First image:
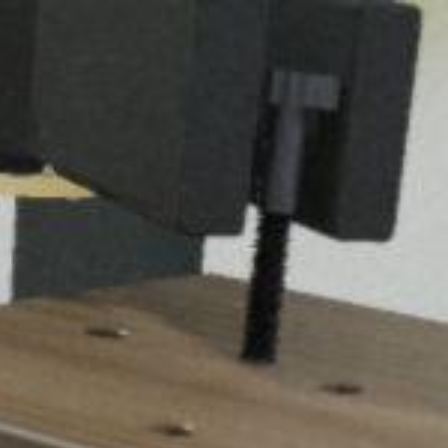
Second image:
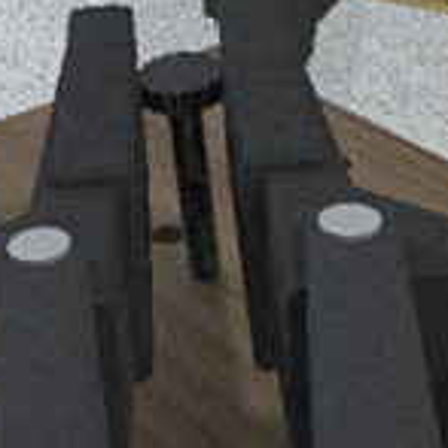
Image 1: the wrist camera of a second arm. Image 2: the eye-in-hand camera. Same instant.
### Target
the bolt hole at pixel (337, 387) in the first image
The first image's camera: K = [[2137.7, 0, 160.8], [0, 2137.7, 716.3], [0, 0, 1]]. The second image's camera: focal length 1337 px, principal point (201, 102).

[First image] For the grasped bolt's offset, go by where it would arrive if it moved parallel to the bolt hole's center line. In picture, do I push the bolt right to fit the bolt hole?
Yes

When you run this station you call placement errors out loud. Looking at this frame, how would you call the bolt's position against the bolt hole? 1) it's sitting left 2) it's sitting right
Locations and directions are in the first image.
1

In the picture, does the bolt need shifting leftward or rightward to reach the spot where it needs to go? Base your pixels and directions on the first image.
It needs shifting rightward.

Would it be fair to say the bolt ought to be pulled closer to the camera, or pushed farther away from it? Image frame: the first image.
pulled

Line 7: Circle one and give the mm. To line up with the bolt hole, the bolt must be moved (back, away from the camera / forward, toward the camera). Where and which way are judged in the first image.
Forward, toward the camera, 7 mm

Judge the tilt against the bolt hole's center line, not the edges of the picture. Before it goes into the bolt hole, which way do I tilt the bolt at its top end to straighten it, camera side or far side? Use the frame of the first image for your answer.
Camera side
